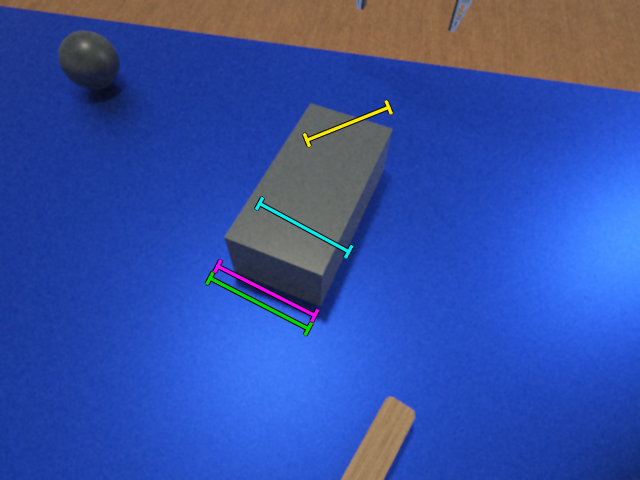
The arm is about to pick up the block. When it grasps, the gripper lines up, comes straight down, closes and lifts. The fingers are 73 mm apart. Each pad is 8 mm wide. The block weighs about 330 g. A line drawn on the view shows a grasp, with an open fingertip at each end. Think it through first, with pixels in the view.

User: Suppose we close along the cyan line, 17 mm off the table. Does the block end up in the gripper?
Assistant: Open fingertips: [259, 203] and [348, 251]
Way in: clear.
The fingers overlap it by 27 mm from their tips.
Width at the pads: 65 mm
Once gripped, the pads press on it about 10° from head-on.
Weight: about 330 g
Center of mass: [315, 198], 22 mm horizontally from the middle of where it's gripped
The pads can hold that.
Answer: Yes
